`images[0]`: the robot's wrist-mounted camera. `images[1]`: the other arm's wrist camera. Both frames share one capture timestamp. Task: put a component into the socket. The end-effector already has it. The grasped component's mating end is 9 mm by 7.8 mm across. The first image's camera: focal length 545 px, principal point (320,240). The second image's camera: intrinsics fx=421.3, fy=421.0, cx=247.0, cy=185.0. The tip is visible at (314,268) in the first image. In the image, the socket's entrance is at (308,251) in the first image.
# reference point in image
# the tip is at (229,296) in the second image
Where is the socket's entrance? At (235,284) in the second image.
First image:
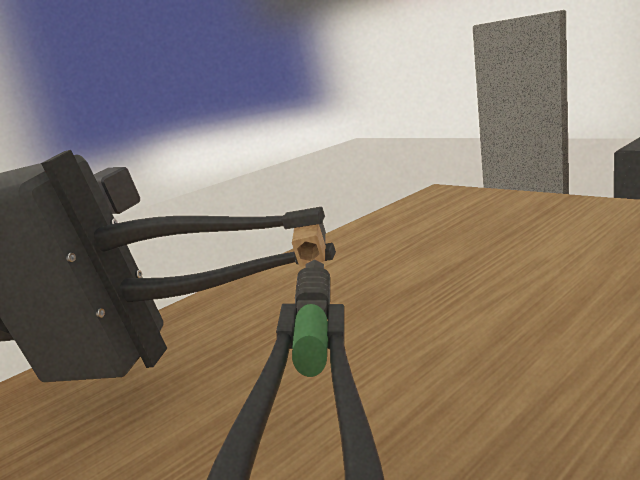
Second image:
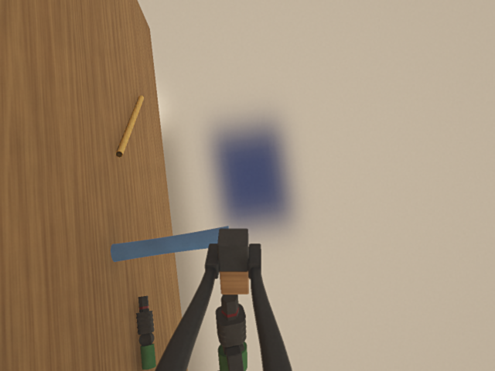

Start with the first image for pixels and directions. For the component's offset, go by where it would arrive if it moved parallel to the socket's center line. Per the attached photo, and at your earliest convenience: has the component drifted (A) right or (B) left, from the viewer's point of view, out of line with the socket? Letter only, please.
A
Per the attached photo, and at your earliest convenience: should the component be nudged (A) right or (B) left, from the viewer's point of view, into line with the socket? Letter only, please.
B
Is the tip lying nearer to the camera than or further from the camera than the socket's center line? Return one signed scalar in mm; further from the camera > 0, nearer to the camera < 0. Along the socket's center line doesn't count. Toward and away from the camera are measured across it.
+2.4
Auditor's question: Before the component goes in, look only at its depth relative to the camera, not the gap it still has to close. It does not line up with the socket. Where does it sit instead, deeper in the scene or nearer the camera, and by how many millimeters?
Deeper in the scene, 2.4 mm
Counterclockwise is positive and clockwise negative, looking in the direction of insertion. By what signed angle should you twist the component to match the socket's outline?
+15°
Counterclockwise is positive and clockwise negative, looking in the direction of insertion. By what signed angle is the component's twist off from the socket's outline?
-15°
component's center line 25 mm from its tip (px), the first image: (313,298)
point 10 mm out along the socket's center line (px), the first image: (307,261)
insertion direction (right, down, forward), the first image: [0.02, -0.43, 0.90]
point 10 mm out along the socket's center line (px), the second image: (235,298)
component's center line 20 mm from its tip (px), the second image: (230,321)
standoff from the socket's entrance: 10.8 mm
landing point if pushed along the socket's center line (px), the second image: (228,281)
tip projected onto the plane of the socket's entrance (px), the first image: (315,256)
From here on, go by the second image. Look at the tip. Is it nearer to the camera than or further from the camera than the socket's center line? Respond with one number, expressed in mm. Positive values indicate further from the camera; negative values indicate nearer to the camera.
+2.7
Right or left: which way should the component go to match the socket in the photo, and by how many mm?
Right, 3.2 mm
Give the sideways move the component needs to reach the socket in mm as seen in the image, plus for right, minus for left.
+3.2 mm
